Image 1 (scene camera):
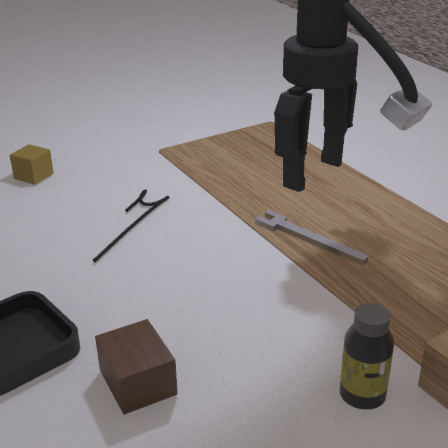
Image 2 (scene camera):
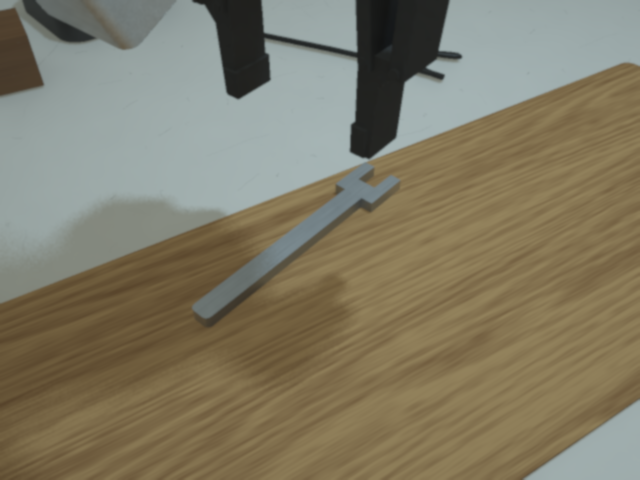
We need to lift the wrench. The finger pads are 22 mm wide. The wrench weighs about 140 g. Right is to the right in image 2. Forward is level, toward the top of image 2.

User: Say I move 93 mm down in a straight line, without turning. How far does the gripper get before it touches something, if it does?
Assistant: About 88 mm
